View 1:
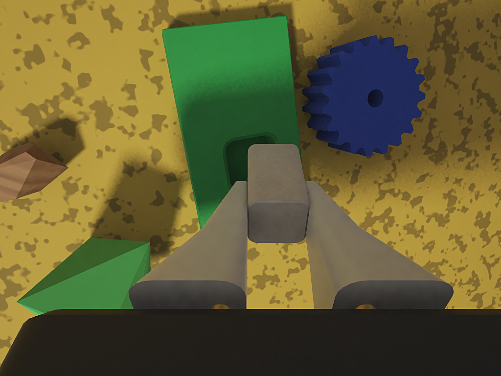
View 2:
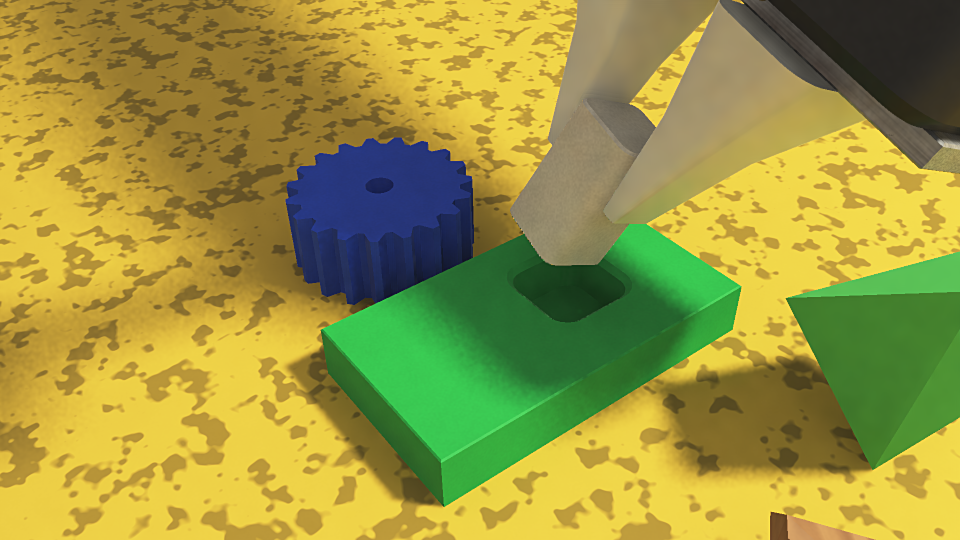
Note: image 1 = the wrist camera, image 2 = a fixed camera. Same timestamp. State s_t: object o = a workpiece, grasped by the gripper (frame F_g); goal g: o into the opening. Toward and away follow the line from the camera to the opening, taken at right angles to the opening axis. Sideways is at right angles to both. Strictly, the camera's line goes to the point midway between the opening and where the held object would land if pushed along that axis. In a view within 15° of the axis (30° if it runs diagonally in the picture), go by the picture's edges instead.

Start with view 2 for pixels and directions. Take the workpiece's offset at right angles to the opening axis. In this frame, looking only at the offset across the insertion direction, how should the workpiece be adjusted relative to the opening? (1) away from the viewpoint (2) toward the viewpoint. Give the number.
2

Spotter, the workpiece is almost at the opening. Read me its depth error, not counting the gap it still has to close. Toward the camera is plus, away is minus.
-3.6 mm

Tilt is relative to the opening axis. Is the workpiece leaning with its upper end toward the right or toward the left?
Its upper end is leaning toward the right.

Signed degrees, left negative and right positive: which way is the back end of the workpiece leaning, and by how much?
+29°

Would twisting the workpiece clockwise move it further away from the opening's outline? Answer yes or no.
Yes

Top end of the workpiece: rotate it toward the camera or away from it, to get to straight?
Toward

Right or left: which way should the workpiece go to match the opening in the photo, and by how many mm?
Right, 4.7 mm
